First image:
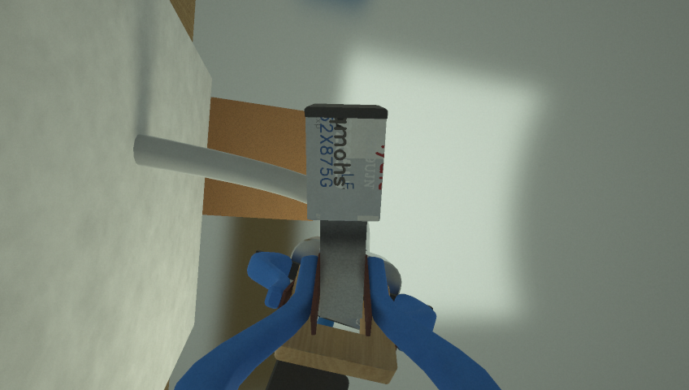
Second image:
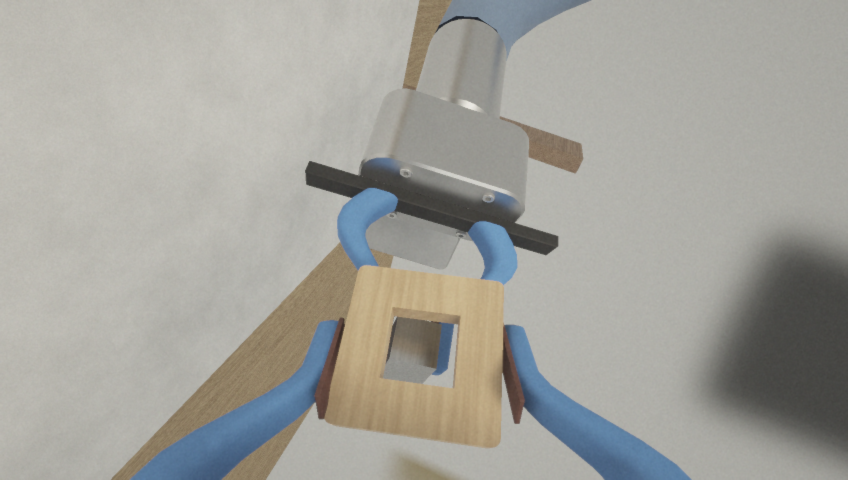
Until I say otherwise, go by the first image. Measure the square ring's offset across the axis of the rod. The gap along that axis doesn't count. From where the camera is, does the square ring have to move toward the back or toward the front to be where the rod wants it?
front
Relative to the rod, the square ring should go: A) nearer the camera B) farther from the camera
A
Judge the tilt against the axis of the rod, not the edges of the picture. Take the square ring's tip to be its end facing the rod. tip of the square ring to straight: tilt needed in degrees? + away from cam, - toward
+8°
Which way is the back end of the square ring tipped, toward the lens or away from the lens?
Away from the lens
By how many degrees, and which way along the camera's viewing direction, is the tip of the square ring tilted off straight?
8° toward the camera
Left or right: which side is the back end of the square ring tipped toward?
Left
